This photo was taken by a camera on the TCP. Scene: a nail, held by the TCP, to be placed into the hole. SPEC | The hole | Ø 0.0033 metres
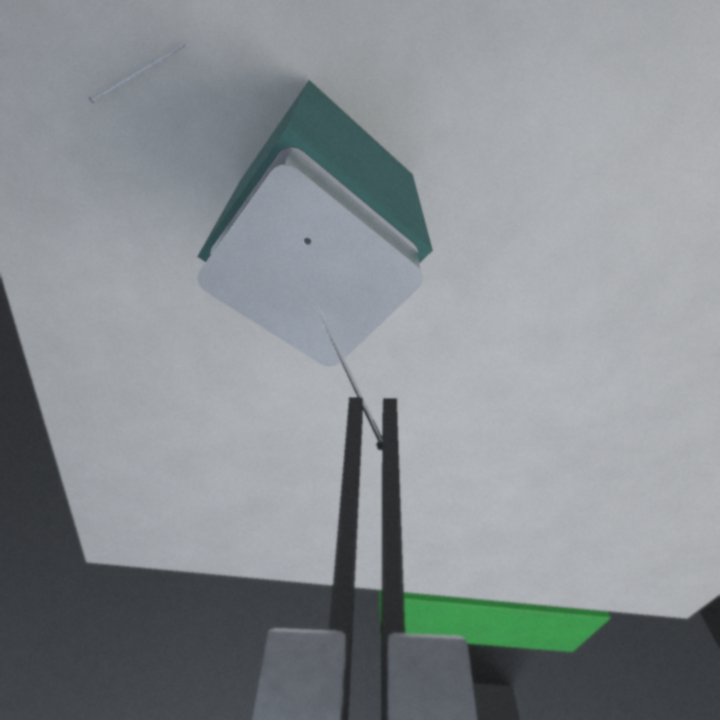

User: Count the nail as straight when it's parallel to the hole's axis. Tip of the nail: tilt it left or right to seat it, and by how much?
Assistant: Right by 19°
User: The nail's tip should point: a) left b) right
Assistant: b
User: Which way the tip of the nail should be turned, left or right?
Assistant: It should be turned to the right.
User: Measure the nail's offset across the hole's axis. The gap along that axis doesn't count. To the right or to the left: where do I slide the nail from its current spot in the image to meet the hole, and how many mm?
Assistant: To the left, 8 mm
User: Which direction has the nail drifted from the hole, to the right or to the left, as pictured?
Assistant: It has drifted to the right.
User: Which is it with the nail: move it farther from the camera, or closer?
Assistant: Move it closer to the camera, 6 mm.
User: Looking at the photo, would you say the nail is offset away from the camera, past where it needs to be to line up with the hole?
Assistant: Yes
